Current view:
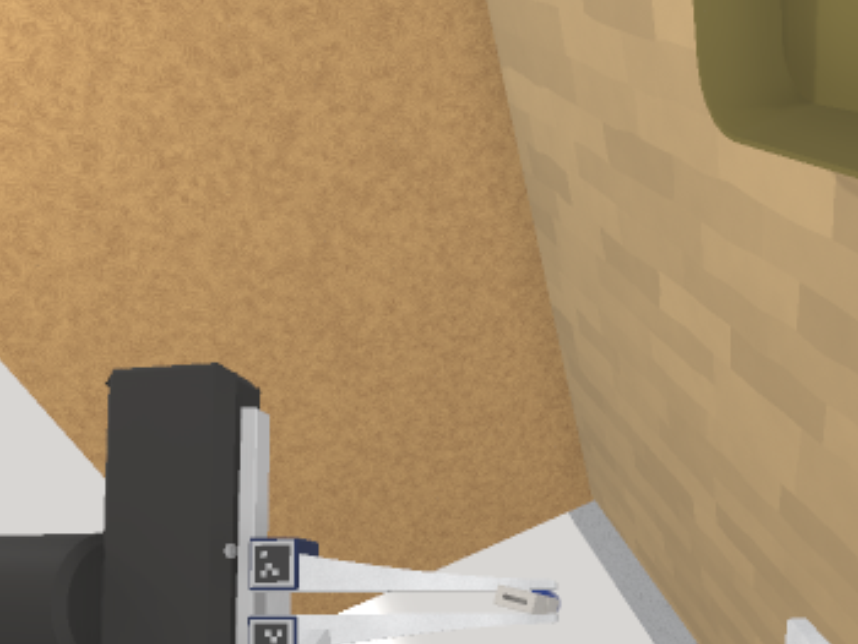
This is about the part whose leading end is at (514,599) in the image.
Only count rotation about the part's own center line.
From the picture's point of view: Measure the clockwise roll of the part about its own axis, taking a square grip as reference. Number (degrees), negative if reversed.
14.7
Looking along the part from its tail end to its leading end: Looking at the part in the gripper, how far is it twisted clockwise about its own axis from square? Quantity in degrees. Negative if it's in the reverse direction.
-14.7
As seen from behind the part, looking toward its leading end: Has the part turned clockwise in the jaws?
no
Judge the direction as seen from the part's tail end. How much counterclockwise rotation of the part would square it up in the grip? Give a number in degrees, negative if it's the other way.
-14.7
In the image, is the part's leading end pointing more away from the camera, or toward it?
toward
